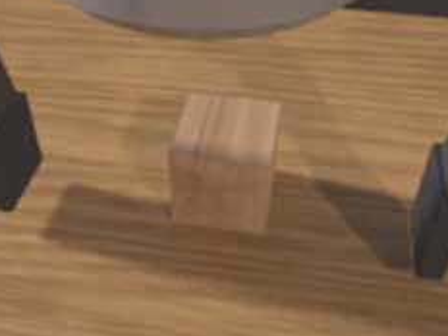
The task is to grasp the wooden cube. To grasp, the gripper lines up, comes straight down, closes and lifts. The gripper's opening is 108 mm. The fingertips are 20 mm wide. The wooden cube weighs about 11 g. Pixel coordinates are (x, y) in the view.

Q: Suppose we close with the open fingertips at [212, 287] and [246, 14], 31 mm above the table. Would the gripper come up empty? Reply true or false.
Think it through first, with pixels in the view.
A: Way in: clear.
Between the pads: nothing. They close 4 mm short of it.
Answer: true
